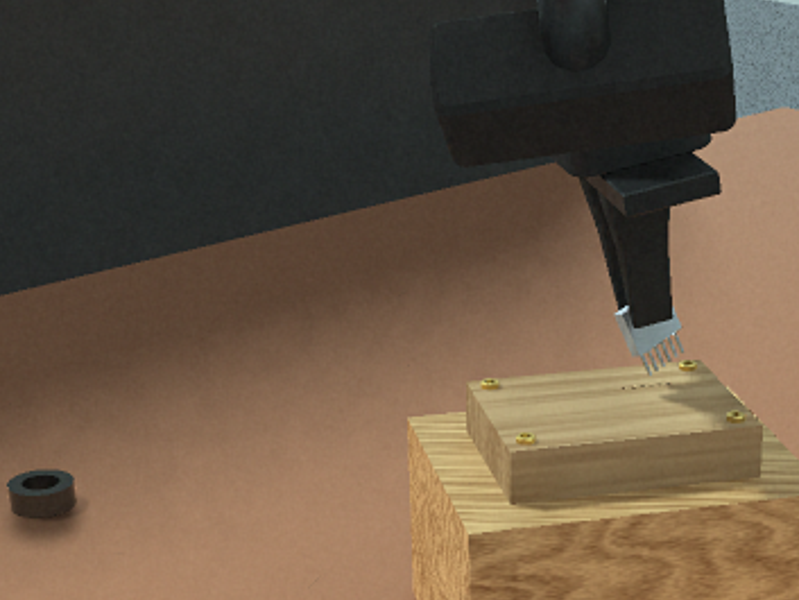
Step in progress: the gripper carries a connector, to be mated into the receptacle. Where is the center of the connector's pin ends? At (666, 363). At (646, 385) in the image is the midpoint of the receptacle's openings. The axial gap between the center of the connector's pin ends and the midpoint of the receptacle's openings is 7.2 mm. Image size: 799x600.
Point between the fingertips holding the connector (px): (645, 316)
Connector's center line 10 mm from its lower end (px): (652, 330)
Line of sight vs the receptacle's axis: 69°
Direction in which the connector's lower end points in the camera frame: [0.39, 0.85, 0.35]
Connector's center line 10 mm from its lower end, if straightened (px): (667, 328)
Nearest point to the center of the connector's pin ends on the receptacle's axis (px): (647, 360)
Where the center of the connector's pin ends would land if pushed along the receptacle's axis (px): (666, 388)

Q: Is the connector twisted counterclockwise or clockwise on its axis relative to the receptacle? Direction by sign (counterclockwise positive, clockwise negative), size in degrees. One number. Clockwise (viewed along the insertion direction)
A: 25

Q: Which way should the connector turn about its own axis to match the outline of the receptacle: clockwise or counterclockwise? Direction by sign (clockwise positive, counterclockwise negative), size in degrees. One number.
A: 25

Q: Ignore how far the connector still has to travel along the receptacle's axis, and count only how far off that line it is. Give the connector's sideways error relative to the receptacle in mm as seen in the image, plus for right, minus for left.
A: +5 mm

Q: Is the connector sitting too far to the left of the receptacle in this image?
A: No

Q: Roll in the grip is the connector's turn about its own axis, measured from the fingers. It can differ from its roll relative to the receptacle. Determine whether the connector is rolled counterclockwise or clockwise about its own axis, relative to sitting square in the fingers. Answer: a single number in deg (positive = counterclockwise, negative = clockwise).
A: 26

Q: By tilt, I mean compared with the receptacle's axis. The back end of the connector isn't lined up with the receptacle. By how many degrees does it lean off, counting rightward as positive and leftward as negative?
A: -24°

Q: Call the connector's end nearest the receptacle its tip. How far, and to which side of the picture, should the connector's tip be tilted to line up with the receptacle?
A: 24° to the left

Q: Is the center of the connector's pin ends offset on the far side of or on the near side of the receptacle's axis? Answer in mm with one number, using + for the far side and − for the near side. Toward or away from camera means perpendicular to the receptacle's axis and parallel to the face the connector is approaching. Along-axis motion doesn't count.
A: -2
